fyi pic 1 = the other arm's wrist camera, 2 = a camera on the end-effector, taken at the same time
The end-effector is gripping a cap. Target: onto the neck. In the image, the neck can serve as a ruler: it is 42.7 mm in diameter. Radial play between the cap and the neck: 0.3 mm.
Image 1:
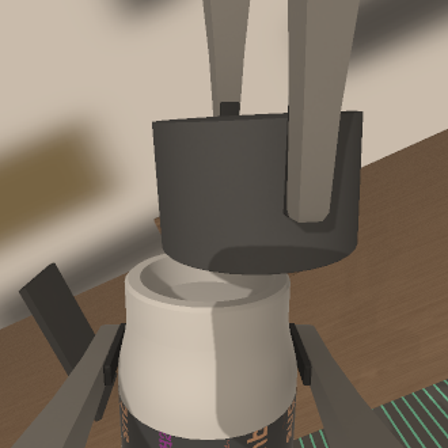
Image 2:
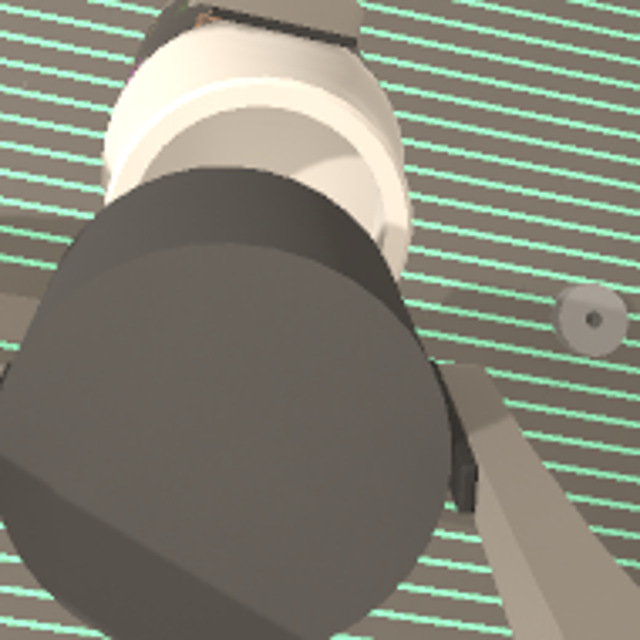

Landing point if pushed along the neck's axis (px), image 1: (255, 276)
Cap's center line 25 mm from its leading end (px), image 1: (254, 138)
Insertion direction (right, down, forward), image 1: [0.00, 0.97, 0.25]
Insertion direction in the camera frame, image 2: [-0.02, -0.26, 0.97]
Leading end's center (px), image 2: (223, 341)
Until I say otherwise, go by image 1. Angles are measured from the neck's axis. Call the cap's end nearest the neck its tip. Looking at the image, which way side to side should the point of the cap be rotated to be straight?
Left
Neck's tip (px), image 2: (258, 229)
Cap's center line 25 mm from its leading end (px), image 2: (221, 438)
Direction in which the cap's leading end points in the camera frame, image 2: [-0.01, -0.21, 0.98]
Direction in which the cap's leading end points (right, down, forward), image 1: [0.05, 0.96, 0.26]
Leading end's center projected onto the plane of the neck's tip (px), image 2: (223, 308)
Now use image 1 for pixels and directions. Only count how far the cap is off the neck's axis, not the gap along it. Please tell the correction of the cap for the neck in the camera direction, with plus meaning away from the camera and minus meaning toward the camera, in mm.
+1 mm
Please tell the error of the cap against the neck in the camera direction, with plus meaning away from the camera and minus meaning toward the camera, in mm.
-1 mm
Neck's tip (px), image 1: (207, 273)
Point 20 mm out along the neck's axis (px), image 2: (263, 291)
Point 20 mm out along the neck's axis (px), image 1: (207, 198)
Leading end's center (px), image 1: (257, 239)
